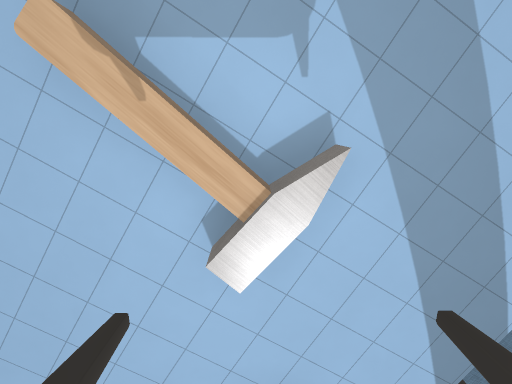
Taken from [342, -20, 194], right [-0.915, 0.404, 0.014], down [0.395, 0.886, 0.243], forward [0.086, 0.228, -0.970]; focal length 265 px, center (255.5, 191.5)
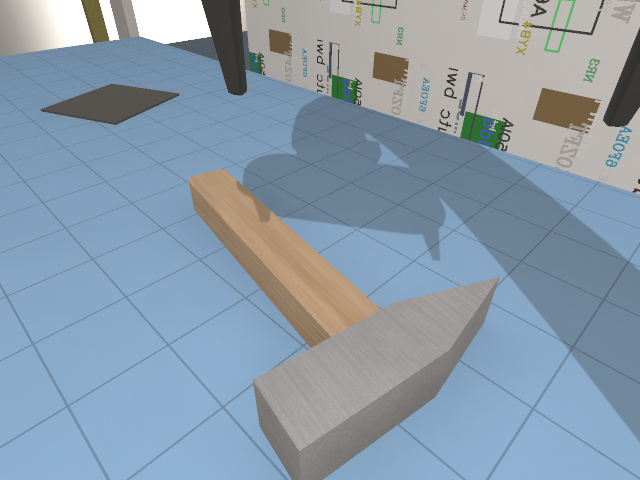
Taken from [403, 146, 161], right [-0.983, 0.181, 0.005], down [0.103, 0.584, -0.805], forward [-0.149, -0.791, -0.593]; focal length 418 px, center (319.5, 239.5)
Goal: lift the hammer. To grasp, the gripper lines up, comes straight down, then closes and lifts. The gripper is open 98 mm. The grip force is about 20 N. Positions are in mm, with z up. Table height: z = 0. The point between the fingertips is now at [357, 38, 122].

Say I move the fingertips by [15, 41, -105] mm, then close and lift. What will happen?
It slips out as the fingers close.

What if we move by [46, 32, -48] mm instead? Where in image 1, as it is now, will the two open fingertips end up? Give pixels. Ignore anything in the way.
[125, 332] and [308, 330]

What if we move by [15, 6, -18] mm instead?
[124, 312] and [373, 310]

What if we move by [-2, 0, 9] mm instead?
[119, 340] and [464, 336]

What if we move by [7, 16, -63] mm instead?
[183, 265] and [357, 264]

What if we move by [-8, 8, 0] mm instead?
[163, 329] and [466, 326]
